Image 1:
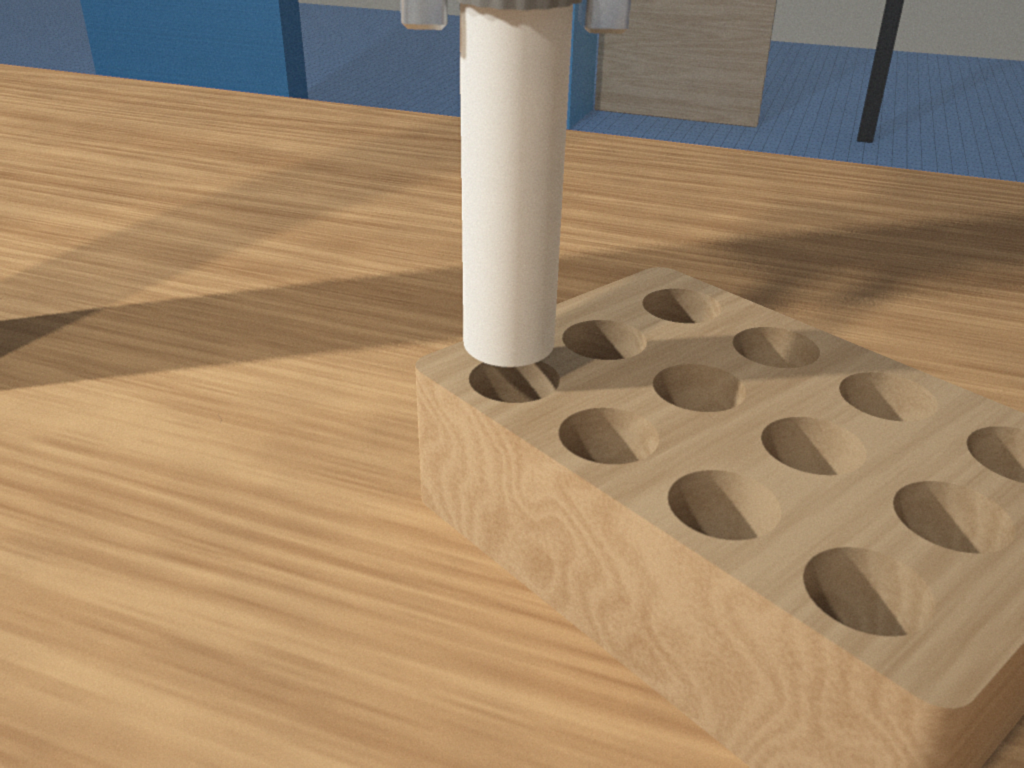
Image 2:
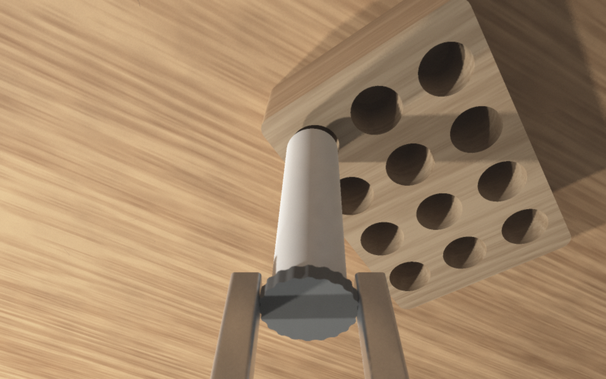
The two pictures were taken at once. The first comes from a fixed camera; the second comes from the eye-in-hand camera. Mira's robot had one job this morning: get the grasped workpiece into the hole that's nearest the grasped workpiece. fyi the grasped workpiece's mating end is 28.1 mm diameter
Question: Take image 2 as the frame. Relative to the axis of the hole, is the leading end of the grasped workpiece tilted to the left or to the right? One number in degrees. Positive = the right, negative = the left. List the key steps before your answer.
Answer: Leading end at (312,150)
50 mm back along its center line: (310,207)
If it were straight, that would be at (311,201)
The difference has a component of 0.2 px to the left
At about 2.2 px/mm, that's 0.2 / 2.2 = 0.1 mm
Its tail end leans asin(0.1 / 50) = 0° that way
=> 0

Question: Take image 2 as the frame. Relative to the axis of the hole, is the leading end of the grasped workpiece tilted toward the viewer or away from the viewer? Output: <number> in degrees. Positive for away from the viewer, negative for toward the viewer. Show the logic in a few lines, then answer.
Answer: Leading end at (312,150)
50 mm back along its center line: (310,207)
If it were straight, that would be at (311,201)
The difference has a component of 5.9 px away from the viewer
At about 1.81 px/mm, that's 5.9 / 1.81 = 3.3 mm
Its tail end leans asin(3.3 / 50) = 4° that way, so its leading end points toward the viewer
=> -4

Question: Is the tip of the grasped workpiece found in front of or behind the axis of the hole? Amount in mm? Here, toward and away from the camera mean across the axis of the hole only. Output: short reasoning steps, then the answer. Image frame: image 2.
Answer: Image 2: leading end at (312,150), hole at (314,147)
Image 1: leading end at (508,344), hole at (514,378)
Let g be the gap along the axis, d the offset away from image 2's camera, and s the offset to the right in image 2
s ≈ -1.4 mm
In image 2 it looks 1.4 mm out along the axis: 0.46 g + 0.89 d + 0.01 s = 1.4
In image 1 it looks 10.7 mm out along the axis: 0.86 g - 0.51 d + 0.07 s = 10.7
Solving: g = 10.3 mm, d = -3.8 mm
=> 3.8 mm in front
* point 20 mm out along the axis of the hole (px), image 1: (515,321)
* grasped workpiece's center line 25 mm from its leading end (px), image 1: (510,272)
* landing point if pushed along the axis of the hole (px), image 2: (312,141)
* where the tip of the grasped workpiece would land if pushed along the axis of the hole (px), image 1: (508,372)

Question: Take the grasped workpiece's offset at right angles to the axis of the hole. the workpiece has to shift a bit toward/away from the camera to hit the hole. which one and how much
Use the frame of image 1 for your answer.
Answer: toward, 3.5 mm

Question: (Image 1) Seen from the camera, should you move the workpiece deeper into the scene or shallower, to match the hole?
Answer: Shallower

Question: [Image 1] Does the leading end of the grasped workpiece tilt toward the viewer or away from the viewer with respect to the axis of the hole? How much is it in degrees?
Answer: 4 deg away

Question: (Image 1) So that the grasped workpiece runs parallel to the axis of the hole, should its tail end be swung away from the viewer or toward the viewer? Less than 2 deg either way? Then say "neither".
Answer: away
